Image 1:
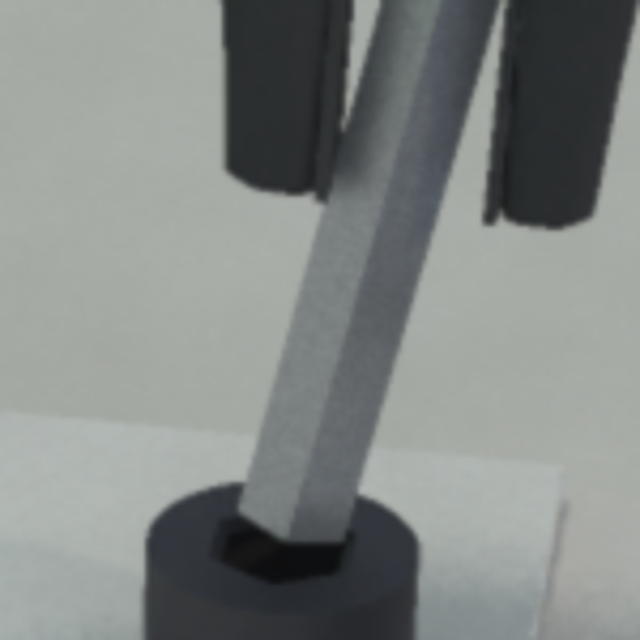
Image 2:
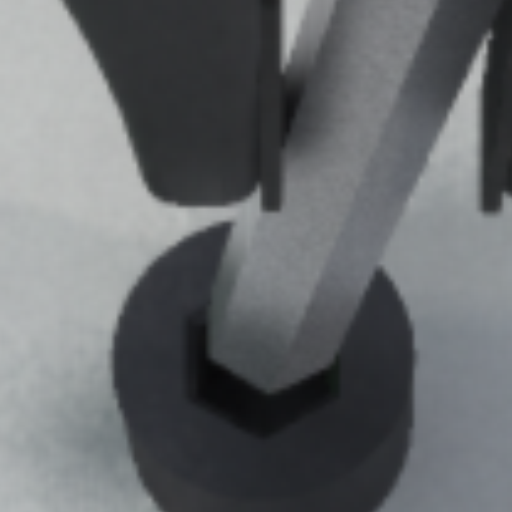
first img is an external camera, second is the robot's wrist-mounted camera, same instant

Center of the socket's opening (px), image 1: (283, 545)
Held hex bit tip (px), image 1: (292, 517)
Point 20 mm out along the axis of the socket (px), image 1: (295, 286)
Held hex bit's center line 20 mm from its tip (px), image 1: (364, 267)
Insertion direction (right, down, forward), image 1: [-0.04, 0.82, 0.57]
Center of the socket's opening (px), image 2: (262, 356)
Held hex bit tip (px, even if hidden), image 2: (269, 332)
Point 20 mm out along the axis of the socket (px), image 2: (247, 217)
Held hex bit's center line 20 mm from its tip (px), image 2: (327, 187)
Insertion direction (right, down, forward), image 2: [0.06, 0.24, 0.97]
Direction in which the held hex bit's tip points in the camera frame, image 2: [-0.14, 0.24, 0.96]
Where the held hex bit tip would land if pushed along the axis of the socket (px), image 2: (270, 343)
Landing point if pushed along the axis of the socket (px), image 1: (291, 540)

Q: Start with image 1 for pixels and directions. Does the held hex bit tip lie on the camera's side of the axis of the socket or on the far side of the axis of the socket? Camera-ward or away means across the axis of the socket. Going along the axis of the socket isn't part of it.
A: Far side

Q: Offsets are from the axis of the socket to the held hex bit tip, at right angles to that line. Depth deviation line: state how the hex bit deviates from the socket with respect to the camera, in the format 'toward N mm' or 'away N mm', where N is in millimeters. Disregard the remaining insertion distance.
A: away 0.8 mm

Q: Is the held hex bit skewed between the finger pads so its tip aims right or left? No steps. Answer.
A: Left

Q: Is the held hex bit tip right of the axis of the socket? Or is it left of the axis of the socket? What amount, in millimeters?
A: 0.6 mm right

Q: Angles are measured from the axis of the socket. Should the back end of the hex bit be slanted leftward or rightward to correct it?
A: It should be slanted leftward.

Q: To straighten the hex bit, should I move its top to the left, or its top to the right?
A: Top to the left

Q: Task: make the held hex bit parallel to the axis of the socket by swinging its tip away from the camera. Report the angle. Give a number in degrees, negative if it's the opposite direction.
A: -1
